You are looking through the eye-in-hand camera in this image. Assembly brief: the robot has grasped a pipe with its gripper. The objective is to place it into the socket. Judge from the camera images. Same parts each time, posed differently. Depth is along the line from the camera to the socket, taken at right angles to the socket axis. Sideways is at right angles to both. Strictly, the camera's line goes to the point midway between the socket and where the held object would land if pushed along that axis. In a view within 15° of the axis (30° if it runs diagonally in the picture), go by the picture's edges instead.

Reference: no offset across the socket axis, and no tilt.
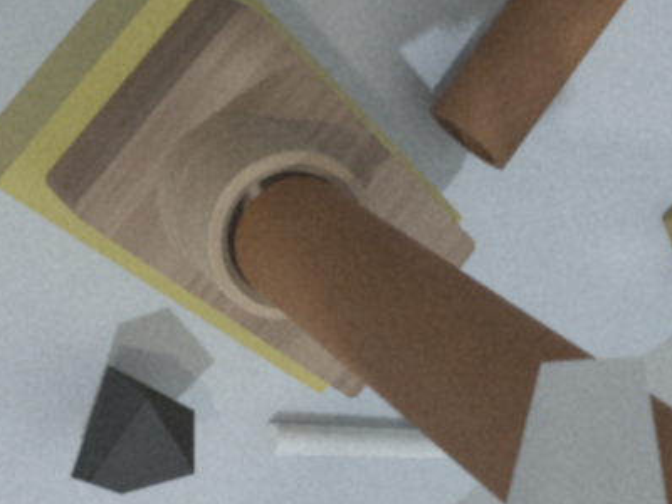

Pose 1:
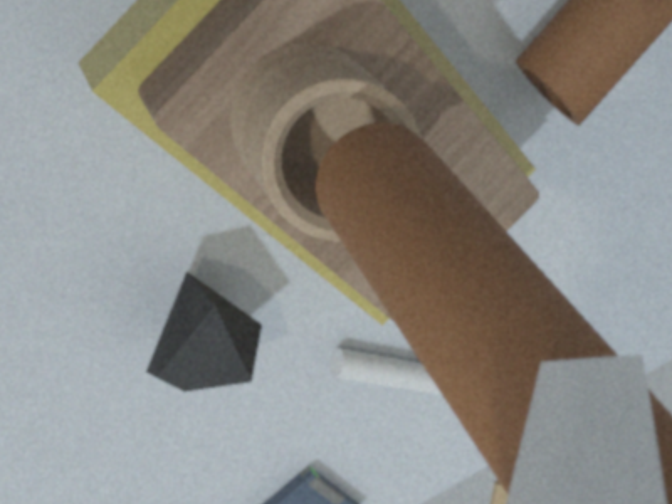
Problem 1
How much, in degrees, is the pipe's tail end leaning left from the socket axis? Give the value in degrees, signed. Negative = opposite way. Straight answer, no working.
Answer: 2
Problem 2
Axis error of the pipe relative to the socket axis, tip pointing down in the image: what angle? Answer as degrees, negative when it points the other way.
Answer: -3
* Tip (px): (379, 184)
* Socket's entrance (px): (347, 164)

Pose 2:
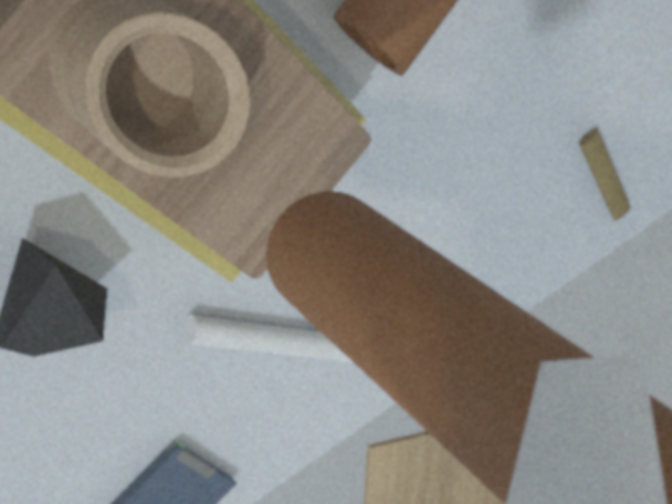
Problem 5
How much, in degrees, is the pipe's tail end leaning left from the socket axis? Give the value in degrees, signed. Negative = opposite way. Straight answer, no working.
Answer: 3
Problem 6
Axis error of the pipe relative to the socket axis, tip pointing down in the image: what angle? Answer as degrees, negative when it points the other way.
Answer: 3
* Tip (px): (327, 253)
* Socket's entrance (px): (173, 99)
